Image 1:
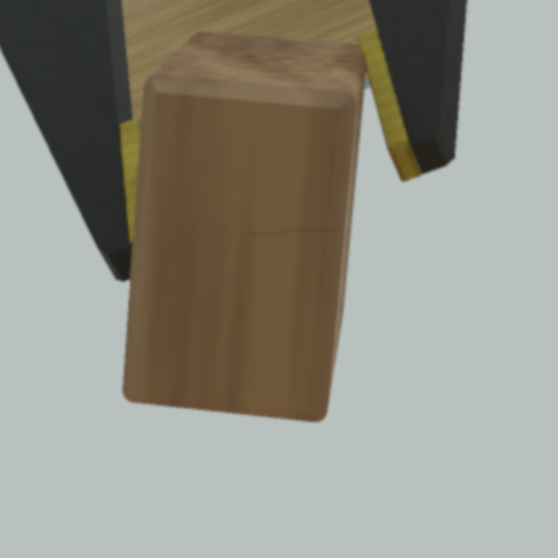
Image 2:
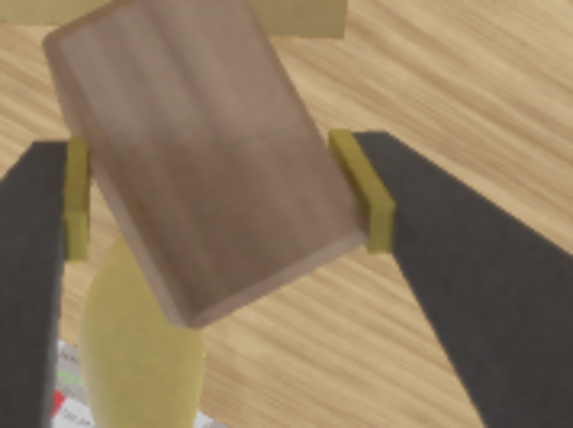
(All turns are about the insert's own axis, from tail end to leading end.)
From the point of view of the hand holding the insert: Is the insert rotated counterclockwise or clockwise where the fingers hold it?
Counterclockwise
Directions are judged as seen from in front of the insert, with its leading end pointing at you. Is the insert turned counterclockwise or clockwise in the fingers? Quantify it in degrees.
26° clockwise
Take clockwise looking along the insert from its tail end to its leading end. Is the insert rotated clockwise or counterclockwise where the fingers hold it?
Counterclockwise
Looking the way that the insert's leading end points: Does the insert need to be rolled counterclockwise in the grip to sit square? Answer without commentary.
No
